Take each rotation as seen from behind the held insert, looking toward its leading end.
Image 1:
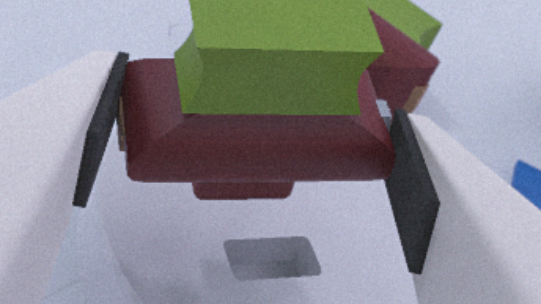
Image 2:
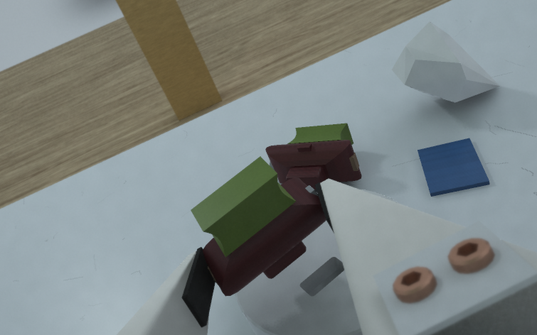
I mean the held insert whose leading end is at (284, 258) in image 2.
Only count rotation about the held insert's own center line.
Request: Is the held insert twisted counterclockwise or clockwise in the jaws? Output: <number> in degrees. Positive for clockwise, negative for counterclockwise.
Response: -15
